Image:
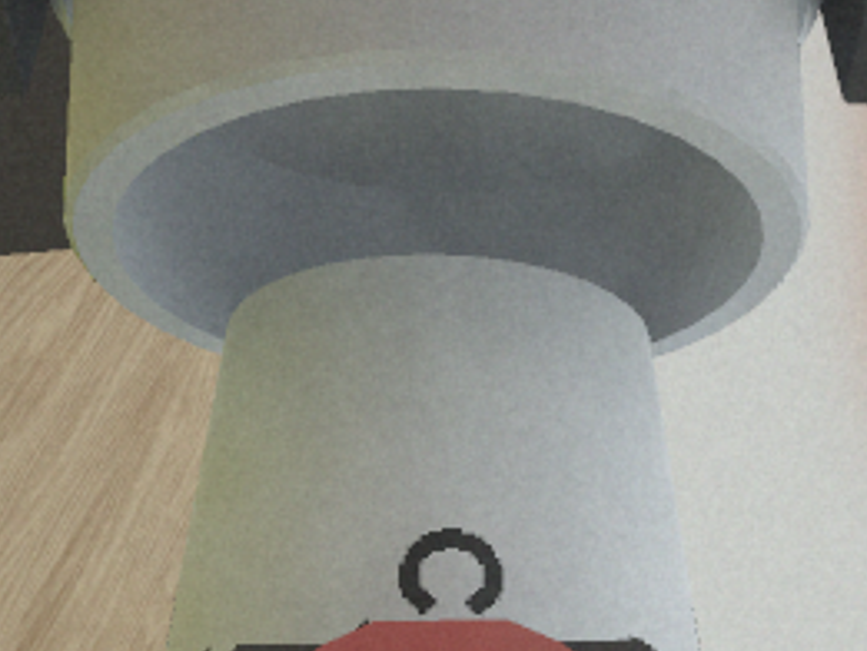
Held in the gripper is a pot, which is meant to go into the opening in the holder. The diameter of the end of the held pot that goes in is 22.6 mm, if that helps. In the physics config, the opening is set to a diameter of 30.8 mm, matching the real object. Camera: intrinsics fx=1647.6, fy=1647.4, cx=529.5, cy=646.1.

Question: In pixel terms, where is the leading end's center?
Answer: (439, 346)
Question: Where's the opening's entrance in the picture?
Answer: (441, 260)
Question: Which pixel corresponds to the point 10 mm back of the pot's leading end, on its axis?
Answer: (437, 525)
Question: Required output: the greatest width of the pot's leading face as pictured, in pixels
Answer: 422 px
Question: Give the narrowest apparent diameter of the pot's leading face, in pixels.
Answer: 162 px
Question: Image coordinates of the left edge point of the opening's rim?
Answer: (118, 258)
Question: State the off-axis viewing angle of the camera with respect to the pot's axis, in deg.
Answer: 68 deg
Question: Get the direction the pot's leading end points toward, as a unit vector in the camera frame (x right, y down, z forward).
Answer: [0.00, -0.98, 0.21]
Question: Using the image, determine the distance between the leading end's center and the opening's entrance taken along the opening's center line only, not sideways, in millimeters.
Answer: 0.3 mm
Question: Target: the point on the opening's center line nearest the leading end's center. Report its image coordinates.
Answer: (441, 267)
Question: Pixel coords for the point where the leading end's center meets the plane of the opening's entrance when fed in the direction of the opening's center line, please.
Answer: (439, 340)
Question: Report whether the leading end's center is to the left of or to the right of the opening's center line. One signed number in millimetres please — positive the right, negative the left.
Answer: -0.1
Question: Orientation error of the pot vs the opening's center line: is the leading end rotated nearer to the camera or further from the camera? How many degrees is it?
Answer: 0 deg
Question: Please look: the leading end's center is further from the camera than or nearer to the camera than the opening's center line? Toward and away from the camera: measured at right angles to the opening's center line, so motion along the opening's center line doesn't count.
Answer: Further
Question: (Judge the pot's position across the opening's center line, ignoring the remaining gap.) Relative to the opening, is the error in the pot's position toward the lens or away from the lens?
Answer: Away from the lens
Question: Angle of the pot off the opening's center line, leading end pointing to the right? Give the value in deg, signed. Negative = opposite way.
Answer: 1
